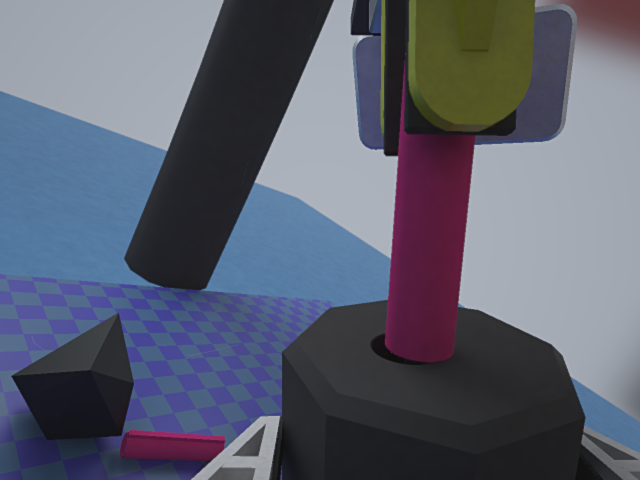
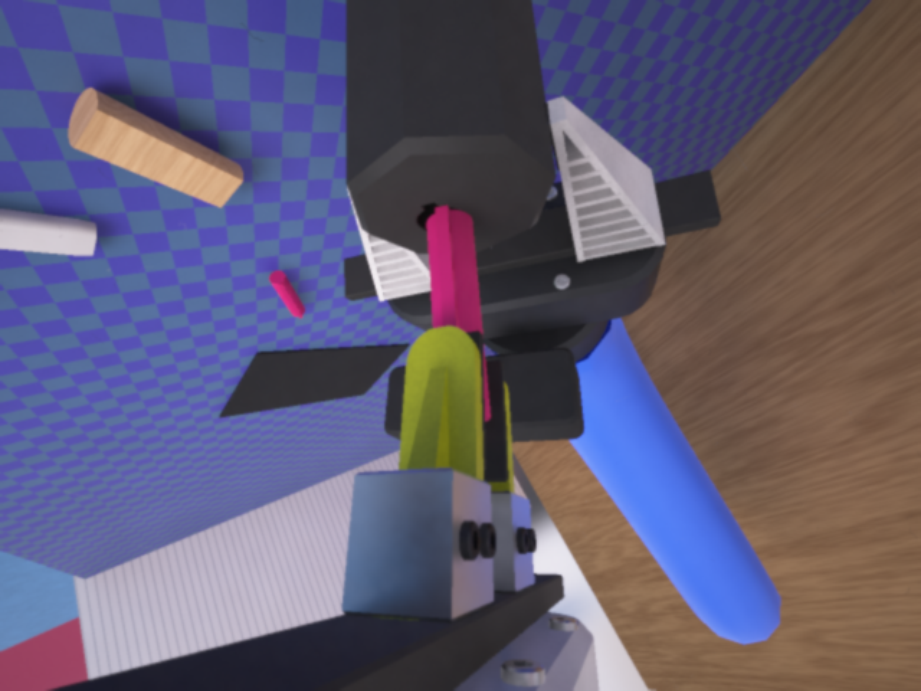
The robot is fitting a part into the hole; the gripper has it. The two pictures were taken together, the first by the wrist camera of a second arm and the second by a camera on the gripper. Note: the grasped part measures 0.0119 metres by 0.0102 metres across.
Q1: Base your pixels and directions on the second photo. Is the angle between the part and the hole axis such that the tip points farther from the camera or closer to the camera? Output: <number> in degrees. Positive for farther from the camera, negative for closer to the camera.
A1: 2

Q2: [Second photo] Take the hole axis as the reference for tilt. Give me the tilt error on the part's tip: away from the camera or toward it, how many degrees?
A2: Away from the camera, 2°

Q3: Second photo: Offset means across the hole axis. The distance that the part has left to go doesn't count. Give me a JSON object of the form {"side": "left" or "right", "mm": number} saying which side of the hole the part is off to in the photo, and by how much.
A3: {"side": "right", "mm": 1.9}

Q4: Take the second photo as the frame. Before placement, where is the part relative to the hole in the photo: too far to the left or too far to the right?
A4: It's too far to the right.

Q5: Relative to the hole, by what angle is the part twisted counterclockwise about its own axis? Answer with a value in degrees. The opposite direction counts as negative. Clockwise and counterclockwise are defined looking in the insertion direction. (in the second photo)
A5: -6

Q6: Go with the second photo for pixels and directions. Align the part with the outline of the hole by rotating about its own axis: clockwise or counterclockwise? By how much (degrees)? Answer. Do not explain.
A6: Counterclockwise, 6°
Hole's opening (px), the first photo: [405, 347]
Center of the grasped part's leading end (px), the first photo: [418, 347]
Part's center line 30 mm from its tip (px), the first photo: [435, 147]
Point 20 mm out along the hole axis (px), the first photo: [414, 220]
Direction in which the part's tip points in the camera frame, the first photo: [-0.04, 0.98, 0.18]
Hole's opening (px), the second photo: [440, 220]
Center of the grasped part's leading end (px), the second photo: [449, 222]
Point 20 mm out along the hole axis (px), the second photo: [445, 304]
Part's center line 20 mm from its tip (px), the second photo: [455, 305]
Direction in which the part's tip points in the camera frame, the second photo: [-0.07, -0.96, 0.28]
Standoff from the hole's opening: 0.4 mm
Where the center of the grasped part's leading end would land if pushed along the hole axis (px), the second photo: [449, 220]
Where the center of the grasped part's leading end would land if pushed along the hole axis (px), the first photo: [418, 350]
